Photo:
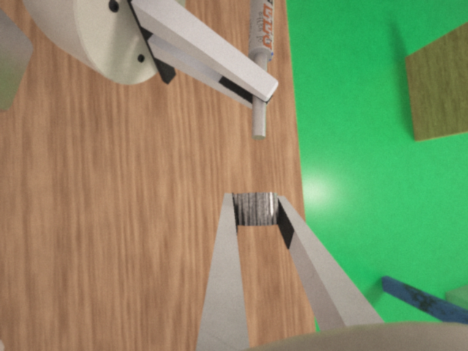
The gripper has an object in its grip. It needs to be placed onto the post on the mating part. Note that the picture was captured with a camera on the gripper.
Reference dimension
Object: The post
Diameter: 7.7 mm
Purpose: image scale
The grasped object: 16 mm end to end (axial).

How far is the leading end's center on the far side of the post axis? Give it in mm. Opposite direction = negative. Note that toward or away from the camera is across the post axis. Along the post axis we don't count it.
8.1
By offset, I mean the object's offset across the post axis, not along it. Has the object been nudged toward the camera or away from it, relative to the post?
Away from it
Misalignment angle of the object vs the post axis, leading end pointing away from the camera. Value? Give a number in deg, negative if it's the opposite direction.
0
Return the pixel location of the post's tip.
(258, 137)
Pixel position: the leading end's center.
(254, 194)
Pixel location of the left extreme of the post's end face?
(251, 137)
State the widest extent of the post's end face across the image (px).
14 px
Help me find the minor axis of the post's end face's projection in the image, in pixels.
5 px
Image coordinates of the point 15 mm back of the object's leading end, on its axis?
(256, 221)
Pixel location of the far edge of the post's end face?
(258, 140)
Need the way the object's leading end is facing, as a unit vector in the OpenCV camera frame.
[-0.02, -0.98, 0.18]
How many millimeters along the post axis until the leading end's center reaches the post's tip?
30.5 mm
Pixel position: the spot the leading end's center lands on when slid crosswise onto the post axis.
(257, 193)
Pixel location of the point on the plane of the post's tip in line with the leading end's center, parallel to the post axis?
(256, 142)
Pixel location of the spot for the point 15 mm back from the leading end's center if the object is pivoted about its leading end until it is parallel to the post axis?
(254, 221)
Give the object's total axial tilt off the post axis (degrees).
4°
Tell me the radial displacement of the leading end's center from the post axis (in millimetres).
8.2 mm
